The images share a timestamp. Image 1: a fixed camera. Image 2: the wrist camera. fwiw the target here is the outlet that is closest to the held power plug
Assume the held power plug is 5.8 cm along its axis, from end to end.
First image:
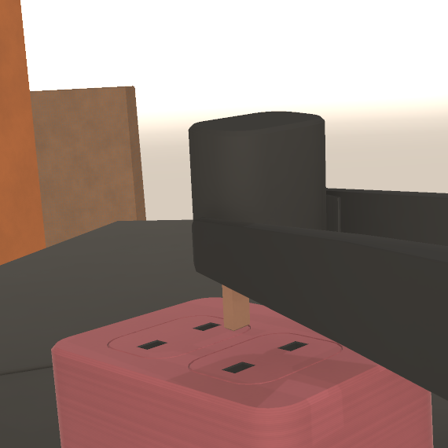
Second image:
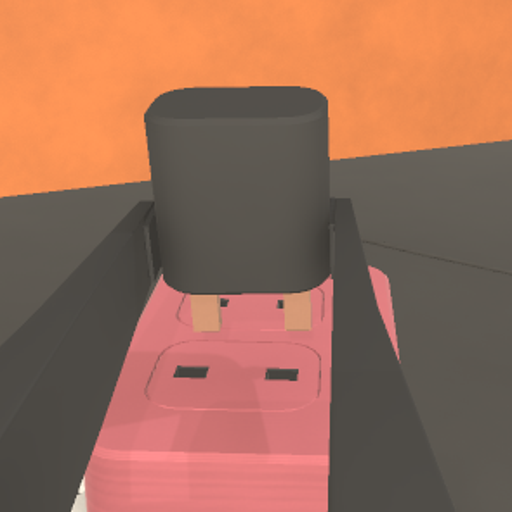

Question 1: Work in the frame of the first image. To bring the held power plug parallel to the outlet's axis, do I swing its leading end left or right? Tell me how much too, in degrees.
Right, 2 degrees
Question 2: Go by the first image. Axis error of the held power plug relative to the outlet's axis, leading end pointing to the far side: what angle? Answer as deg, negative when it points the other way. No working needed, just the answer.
+6
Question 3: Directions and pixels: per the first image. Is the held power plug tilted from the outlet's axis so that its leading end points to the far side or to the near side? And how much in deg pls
Far side, 6 degrees
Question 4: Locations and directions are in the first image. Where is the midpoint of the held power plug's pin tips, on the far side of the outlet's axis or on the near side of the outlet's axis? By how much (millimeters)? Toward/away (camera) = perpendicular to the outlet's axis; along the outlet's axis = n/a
Far side, 5 mm
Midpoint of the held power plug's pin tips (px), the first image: (264, 315)
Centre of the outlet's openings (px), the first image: (266, 356)
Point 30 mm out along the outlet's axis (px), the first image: (259, 254)
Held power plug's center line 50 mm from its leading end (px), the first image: (259, 147)
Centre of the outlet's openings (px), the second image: (236, 373)
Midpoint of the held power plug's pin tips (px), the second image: (253, 327)
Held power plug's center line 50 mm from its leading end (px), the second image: (240, 134)
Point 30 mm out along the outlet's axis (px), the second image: (235, 260)
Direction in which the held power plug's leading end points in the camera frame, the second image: [0.01, 0.91, 0.42]
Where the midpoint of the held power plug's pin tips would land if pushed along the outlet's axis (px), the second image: (253, 366)
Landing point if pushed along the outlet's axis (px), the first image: (267, 350)
